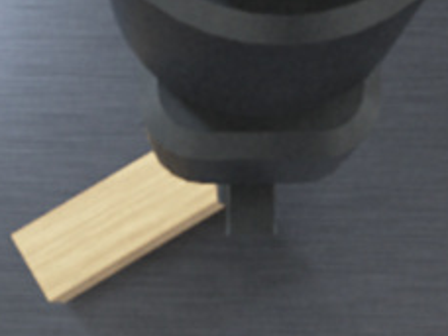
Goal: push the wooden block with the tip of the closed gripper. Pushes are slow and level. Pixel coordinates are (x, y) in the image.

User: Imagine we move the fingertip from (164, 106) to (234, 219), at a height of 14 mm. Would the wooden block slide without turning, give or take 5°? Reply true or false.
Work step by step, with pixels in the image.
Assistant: In the image, it goes mostly down.
The center of mass is at (127, 217).
The push's line passes right of the center of mass.
Pushing down, right of the center of mass, turns it clockwise.
Answer: false
